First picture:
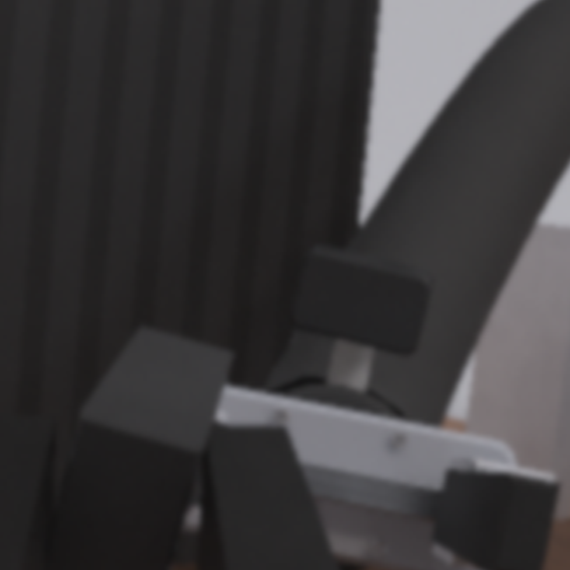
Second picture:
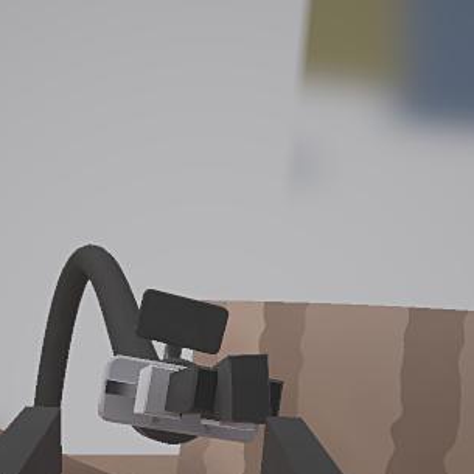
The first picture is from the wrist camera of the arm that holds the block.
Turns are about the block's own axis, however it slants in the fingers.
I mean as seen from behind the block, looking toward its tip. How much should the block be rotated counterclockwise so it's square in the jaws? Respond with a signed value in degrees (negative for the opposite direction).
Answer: 12

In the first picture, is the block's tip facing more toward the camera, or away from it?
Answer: away
